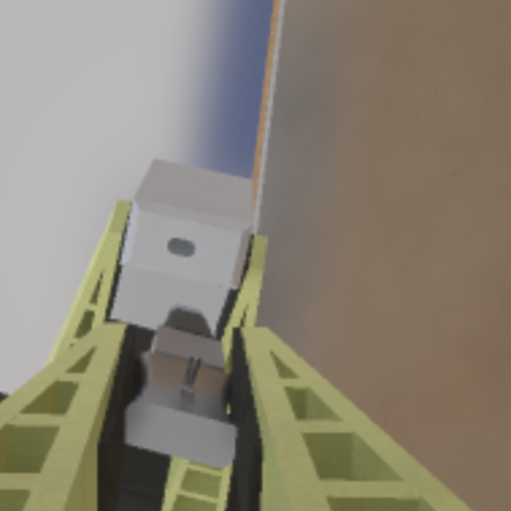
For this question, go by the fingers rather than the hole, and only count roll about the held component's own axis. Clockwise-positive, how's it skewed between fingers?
+14°
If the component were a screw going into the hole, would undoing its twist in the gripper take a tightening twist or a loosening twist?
It would take a loosening twist of 14 degrees.
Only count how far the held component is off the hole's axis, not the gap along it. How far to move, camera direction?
8 mm away from the camera.
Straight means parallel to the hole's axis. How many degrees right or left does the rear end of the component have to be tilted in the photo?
2° left.
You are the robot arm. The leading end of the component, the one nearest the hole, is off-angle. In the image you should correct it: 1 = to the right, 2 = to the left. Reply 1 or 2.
1
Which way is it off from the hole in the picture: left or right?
Right
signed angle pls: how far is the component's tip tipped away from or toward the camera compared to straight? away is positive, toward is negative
+3°
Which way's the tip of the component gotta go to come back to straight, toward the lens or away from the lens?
Toward
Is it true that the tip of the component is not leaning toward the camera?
Yes
